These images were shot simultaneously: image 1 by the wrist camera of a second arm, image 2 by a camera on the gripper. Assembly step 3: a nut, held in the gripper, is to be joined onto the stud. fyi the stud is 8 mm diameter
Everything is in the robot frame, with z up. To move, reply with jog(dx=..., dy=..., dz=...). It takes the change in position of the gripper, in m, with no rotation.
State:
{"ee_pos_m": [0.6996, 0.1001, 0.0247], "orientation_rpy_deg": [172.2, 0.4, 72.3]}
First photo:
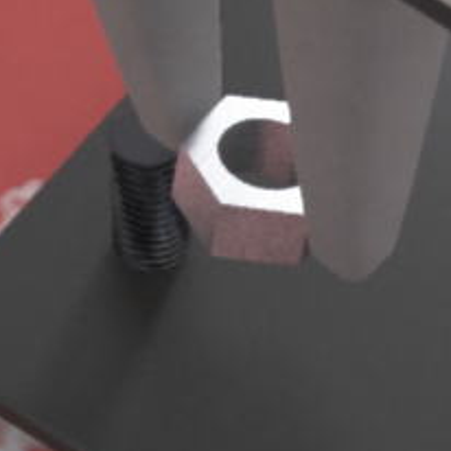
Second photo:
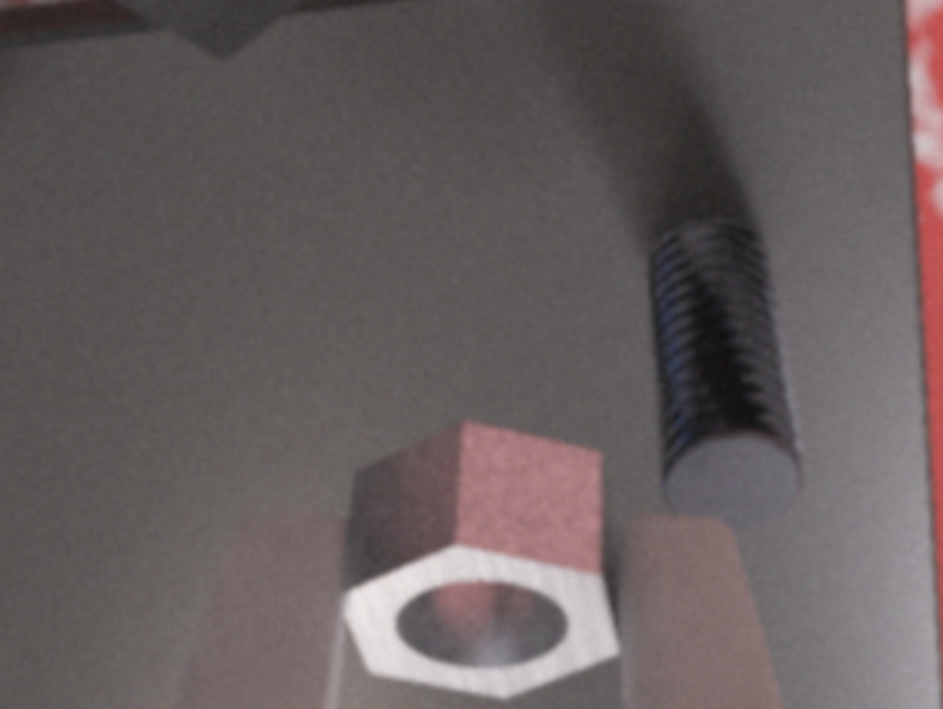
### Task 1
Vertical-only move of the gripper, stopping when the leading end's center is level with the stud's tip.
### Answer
jog(dx=0.0000, dy=0.0000, dz=-0.0012)
